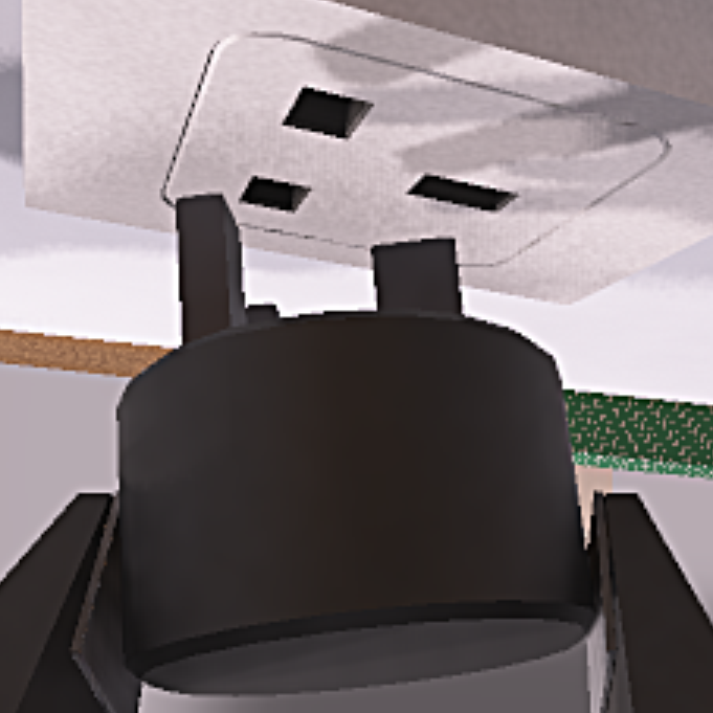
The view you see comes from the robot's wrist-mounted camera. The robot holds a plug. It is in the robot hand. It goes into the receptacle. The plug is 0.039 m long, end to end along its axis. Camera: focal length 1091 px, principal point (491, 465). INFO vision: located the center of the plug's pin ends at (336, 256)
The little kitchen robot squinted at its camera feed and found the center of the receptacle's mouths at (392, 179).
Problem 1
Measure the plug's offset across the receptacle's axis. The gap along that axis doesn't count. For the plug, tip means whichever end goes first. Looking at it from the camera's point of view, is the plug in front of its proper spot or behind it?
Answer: front
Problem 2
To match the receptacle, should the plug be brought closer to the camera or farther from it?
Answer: Farther
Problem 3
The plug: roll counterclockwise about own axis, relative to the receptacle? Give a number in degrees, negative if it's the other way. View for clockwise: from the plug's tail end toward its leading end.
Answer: 23.2
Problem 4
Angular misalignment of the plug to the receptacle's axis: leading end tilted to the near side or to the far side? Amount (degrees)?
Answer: far side, 10.6°
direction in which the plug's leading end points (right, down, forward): [-0.12, -0.95, 0.28]
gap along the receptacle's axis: 9 mm
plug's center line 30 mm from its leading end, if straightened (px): (310, 568)
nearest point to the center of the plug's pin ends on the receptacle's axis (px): (385, 265)
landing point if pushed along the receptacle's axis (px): (343, 168)
